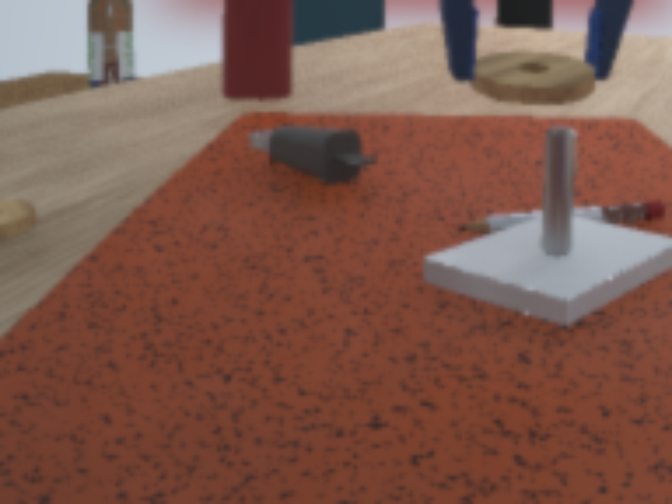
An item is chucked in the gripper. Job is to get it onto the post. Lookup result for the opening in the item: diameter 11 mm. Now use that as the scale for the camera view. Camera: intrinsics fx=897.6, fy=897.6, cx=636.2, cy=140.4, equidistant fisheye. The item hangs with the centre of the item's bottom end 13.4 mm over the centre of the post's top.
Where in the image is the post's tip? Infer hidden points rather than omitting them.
(561, 128)
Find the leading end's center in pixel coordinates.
(532, 85)
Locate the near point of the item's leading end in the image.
(530, 105)
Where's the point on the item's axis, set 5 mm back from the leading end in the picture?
(533, 71)
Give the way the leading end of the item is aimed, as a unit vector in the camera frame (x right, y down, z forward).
[-0.09, 0.93, 0.35]
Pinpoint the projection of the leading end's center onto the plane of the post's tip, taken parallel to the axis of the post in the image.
(530, 126)
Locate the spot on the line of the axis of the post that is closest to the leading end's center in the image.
(562, 87)
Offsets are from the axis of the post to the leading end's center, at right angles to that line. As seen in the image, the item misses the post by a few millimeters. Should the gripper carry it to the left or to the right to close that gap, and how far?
To the right, 10.0 mm
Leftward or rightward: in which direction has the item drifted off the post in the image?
Leftward
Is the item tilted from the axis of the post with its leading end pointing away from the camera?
Yes
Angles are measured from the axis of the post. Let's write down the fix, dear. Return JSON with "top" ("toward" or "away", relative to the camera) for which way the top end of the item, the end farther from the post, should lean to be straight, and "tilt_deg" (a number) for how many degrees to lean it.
{"top": "away", "tilt_deg": 9.4}
